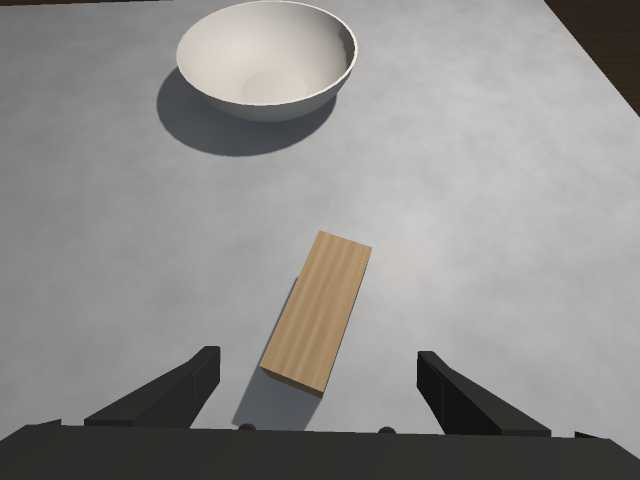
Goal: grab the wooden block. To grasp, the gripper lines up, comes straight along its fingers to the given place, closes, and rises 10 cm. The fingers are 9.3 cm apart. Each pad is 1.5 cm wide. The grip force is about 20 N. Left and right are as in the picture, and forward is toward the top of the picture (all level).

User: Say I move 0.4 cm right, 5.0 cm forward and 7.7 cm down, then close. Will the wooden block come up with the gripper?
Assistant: Yes.
